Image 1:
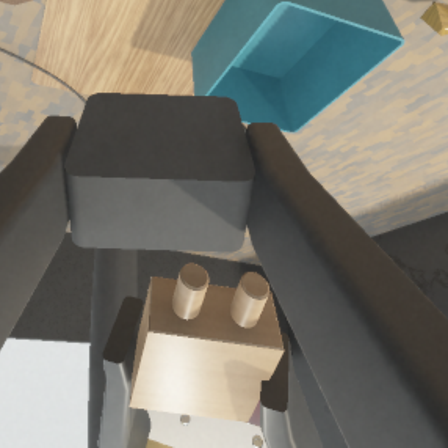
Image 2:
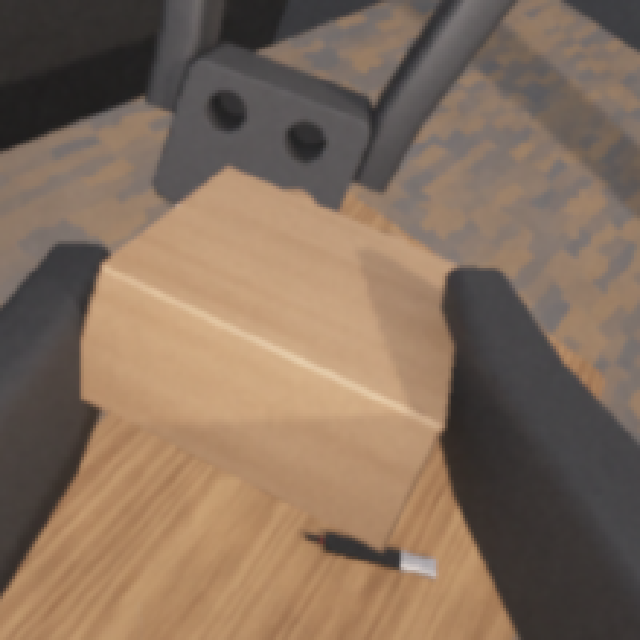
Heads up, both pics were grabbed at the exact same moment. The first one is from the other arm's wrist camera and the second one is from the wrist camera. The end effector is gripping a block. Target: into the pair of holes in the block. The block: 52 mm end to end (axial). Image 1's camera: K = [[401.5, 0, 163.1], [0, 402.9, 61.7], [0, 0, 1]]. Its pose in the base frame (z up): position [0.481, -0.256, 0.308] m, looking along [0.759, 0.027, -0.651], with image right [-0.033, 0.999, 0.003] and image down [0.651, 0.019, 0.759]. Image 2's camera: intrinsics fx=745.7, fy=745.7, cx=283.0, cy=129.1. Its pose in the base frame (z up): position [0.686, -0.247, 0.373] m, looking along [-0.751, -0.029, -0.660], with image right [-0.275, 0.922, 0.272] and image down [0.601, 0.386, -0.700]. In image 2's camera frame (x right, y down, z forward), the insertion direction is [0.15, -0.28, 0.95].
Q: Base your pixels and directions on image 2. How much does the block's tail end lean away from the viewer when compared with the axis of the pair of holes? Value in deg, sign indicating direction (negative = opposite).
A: -1.0
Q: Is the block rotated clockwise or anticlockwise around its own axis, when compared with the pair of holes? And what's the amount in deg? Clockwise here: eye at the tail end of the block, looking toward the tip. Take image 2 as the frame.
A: 1.1° anticlockwise
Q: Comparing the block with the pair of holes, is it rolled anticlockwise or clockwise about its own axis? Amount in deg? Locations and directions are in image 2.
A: 1.1° anticlockwise
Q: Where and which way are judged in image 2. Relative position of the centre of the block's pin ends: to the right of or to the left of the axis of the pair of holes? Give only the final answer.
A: Right
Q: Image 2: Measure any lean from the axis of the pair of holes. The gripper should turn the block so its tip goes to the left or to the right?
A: So the tip goes to the left.
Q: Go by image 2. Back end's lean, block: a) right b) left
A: b
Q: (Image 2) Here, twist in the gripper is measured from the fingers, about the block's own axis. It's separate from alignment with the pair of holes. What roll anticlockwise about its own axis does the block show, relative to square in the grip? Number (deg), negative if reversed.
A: -15.8
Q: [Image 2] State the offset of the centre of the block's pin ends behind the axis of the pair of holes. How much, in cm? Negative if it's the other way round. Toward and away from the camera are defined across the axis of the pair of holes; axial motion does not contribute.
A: 0.35
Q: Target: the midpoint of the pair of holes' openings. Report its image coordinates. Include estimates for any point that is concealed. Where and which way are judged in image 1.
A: (154,220)
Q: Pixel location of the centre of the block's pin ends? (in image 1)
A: (225,279)
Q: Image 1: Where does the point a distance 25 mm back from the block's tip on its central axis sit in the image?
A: (205,335)
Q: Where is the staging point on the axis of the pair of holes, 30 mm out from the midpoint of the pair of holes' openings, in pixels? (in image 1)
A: (152,300)
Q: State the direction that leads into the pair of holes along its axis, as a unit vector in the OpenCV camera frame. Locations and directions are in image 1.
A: [0.03, -0.89, -0.45]
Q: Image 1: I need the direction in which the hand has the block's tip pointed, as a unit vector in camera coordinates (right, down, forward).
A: [0.17, -0.89, -0.43]
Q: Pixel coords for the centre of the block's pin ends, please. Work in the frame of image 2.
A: (341,230)
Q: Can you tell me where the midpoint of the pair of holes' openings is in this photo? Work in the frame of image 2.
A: (264,128)
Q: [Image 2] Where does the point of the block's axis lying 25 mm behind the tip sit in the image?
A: (305,294)
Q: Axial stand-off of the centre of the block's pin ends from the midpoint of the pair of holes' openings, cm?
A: 2.51 cm
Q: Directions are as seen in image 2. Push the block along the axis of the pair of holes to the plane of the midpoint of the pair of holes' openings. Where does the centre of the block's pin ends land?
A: (350,178)
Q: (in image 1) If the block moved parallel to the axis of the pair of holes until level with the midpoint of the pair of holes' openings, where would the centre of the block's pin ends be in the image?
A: (235,211)
